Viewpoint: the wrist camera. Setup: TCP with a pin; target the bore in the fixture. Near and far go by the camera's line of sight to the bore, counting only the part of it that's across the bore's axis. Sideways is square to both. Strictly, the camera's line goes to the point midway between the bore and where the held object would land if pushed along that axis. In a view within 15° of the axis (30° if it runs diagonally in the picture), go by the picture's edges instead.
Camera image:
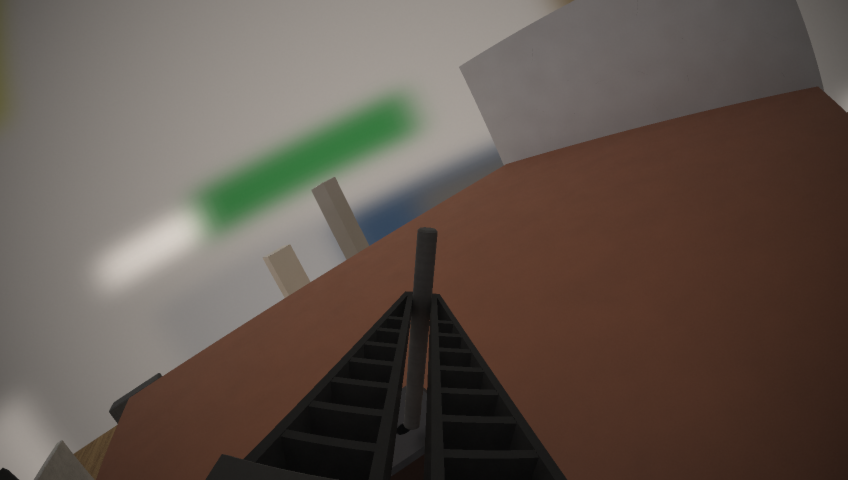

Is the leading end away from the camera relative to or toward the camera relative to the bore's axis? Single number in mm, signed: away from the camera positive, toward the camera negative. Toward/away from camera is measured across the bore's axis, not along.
-6.6
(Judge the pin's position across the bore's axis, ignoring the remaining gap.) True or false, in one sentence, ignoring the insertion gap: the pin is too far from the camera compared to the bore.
False, it is not too far from the camera.
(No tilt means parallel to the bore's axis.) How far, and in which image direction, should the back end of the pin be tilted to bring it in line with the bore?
26.9° to the left
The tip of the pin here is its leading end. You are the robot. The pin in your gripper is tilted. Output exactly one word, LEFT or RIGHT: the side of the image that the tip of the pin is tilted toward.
LEFT
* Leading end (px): (411, 425)
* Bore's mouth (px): (403, 428)
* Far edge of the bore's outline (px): (401, 423)
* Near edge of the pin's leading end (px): (413, 429)
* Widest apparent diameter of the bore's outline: 17 px
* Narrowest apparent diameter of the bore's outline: 10 px
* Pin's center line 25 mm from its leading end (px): (416, 368)
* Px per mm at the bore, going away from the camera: 1.5
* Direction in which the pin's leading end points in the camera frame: [-0.08, 0.97, 0.23]
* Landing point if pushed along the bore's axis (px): (416, 432)
